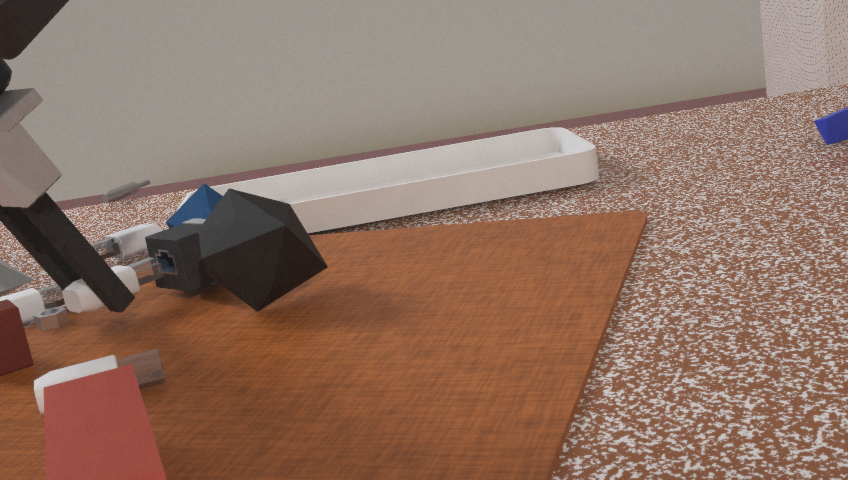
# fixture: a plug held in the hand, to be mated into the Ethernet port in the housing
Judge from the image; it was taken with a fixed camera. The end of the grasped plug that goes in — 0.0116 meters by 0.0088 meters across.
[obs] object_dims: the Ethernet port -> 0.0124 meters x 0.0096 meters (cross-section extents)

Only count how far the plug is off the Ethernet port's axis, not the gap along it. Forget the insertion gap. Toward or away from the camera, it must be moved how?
Toward the camera
